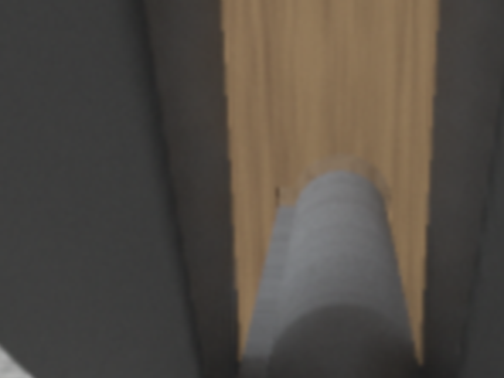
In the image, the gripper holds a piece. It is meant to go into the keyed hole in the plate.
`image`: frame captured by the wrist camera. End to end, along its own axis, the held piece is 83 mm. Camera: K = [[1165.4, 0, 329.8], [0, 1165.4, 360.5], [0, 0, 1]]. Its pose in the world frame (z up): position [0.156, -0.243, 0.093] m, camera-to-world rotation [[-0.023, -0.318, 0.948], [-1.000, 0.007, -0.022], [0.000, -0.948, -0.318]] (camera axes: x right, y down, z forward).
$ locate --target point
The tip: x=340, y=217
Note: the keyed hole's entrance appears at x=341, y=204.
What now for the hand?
It's lined up and straight, so push it straight in.
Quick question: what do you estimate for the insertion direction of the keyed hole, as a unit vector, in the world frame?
[1.00, -0.02, 0.00]
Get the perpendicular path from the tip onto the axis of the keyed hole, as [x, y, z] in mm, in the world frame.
[0.0, -0.1, 0.0]
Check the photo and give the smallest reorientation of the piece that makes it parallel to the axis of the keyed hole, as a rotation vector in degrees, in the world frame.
[0, 0, 0]
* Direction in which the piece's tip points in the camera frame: [0.01, -0.32, 0.95]
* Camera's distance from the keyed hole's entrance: 14.7 cm
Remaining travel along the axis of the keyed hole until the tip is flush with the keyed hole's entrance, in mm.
Unclear when looking along the axis: probably 0 to 14 mm. A side view would settle it.
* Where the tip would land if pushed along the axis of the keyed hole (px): x=340, y=204
